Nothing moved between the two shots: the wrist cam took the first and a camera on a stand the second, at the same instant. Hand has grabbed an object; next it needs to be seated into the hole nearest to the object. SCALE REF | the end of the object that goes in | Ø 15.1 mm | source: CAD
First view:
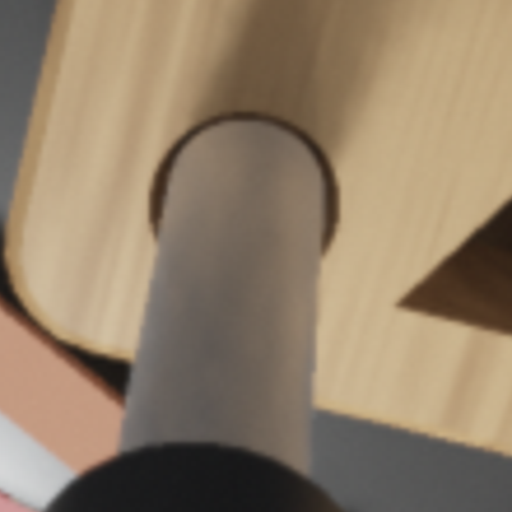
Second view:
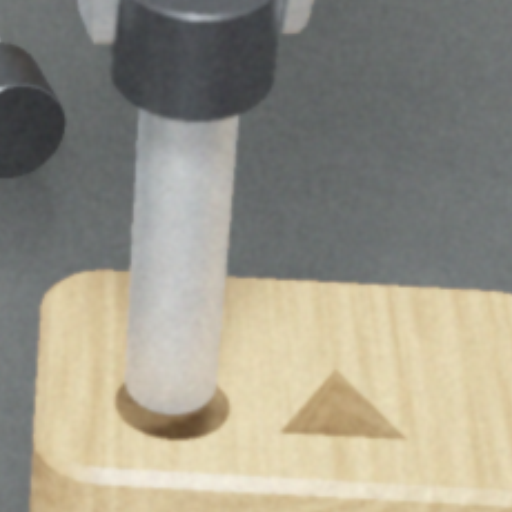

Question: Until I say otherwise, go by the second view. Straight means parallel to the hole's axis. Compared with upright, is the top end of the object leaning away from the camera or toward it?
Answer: toward
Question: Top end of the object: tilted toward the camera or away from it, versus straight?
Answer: Toward
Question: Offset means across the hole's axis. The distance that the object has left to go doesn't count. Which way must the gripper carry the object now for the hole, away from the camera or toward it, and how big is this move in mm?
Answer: Toward the camera, 2 mm.
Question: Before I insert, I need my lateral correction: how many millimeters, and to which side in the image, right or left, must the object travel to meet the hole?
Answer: 1 mm, right
